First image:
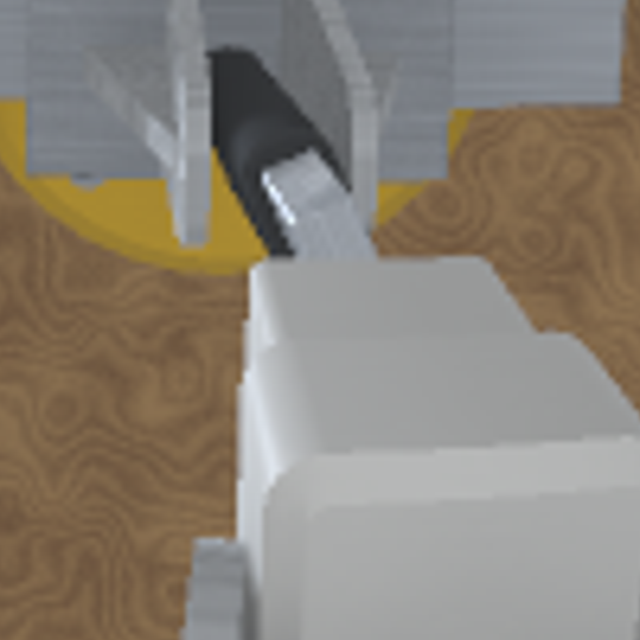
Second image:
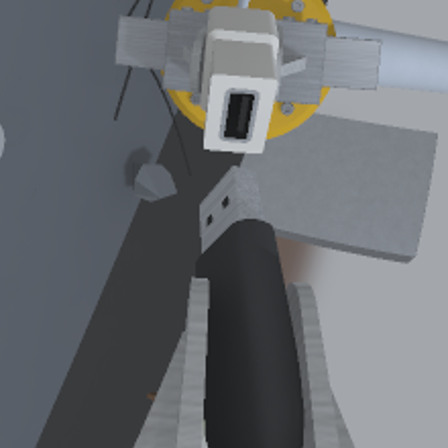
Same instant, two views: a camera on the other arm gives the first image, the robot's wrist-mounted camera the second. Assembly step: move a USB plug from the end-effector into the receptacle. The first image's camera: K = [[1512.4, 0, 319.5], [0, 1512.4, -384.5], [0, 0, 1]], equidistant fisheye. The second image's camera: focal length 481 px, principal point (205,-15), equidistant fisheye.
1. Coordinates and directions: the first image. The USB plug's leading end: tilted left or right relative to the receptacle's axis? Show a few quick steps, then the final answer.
Leading end at (353,282)
30 mm back along its center line: (269,161)
If it were straight, that would be at (304,161)
The difference has a component of 32.8 px left
At about 11.51 px/mm, that's 32.8 / 11.51 = 2.8 mm
Its tail end leans asin(2.8 / 30) = 5° that way, so its leading end points right
Answer: right

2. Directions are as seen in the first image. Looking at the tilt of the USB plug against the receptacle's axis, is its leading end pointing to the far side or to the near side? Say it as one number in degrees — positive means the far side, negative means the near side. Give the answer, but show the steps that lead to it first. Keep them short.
Leading end at (353,282)
30 mm back along its center line: (269,161)
If it were straight, that would be at (304,161)
The difference has a component of 11.4 px to the near side
At about 10.81 px/mm, that's 11.4 / 10.81 = 1.1 mm
Its tail end leans asin(1.1 / 30) = 2° that way, so its leading end points to the far side
Answer: 2

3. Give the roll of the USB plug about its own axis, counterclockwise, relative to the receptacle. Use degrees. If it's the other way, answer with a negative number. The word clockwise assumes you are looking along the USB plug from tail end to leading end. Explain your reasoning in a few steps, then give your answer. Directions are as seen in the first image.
Across its leading end, its midline runs from (323,296) to (383,269)
Matched to the receptacle, that would run from (321,284) to (385,281)
So it's rolled about 24° clockwise
Answer: -24

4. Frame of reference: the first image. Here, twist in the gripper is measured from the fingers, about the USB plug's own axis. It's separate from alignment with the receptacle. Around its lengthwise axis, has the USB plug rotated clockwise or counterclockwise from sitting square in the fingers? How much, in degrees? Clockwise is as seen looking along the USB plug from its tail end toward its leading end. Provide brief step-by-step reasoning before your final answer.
Across its leading end, its midline runs from (323,296) to (383,269)
Square in the fingers, that would run from (321,284) to (385,281)
So it's rolled about 24° clockwise
Answer: clockwise, 24 degrees
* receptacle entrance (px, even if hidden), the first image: (363,427)
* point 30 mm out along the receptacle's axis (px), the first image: (303,250)
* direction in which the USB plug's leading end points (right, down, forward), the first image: [0.22, -0.07, -0.97]
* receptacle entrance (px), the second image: (238,116)
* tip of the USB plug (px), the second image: (226,189)
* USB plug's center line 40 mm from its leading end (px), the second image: (253,418)
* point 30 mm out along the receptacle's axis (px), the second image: (239,236)
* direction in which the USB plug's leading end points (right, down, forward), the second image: [-0.06, -0.43, 0.90]
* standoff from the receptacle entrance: 20.7 mm
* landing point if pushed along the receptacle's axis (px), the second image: (227,112)
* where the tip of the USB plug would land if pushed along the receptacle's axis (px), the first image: (407,412)

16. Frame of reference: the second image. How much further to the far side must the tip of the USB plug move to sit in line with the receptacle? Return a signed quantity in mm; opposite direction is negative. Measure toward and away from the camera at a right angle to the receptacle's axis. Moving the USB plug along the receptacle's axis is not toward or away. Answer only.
1.2

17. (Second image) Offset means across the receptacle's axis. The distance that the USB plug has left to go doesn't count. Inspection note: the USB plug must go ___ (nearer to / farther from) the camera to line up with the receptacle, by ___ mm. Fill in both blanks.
Farther from, 1.2 mm

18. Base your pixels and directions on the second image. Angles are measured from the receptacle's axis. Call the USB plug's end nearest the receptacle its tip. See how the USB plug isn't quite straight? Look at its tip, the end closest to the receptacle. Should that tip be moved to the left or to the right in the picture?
Right

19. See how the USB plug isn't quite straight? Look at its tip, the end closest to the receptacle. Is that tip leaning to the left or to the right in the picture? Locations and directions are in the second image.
Left

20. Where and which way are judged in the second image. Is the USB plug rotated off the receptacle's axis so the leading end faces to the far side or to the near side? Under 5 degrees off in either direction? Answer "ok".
ok
